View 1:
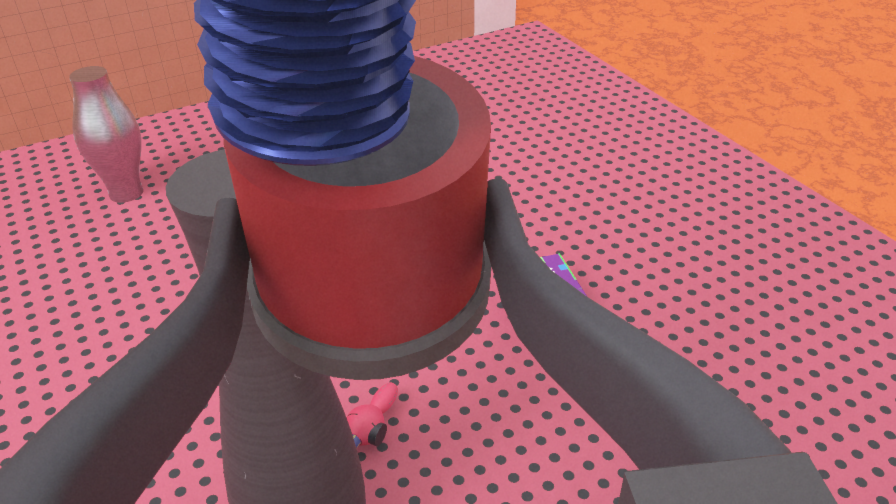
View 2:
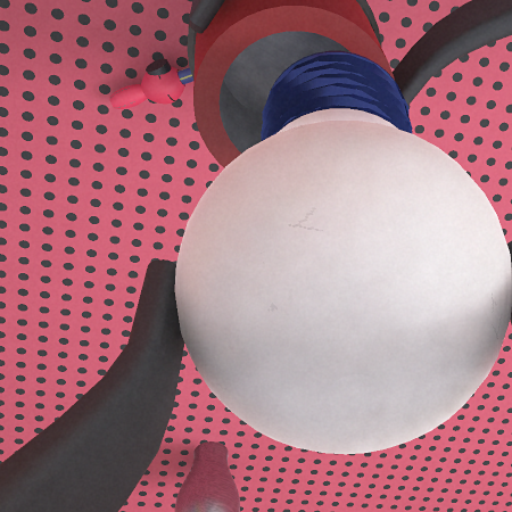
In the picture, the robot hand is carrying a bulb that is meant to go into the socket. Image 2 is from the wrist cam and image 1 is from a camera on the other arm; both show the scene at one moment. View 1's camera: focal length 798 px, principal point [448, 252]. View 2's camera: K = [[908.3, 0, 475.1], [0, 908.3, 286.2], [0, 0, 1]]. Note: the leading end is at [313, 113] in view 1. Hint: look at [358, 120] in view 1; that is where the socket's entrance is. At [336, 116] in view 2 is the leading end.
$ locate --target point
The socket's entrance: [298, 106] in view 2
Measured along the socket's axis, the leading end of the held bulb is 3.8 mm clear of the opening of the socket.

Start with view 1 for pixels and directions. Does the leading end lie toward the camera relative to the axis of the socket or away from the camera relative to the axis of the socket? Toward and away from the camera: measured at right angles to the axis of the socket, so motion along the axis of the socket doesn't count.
Toward
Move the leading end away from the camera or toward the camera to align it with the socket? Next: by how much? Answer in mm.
Away, 3 mm
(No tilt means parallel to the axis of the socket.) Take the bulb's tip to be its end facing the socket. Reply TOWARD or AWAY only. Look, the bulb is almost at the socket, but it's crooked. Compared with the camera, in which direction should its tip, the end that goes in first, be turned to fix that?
AWAY
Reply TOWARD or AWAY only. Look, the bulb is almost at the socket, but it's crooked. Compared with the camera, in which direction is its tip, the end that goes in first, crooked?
TOWARD
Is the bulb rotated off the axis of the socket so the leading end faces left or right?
Left
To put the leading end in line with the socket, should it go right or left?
Right
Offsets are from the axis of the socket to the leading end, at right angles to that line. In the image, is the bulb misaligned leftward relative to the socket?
Yes
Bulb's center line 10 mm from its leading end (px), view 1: [308, 42]
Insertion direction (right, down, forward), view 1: [-0.01, 0.70, 0.71]
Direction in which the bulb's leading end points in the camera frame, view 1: [-0.06, 0.76, 0.65]
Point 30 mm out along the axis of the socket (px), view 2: [313, 180]
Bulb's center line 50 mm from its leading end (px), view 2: [347, 271]
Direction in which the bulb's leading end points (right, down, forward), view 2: [-0.15, -0.57, 0.81]
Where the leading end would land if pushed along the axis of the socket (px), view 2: [334, 108]
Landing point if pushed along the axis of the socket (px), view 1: [316, 137]
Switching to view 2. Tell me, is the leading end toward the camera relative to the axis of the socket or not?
No
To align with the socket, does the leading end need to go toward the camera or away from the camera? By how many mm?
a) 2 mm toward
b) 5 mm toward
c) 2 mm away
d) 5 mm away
a
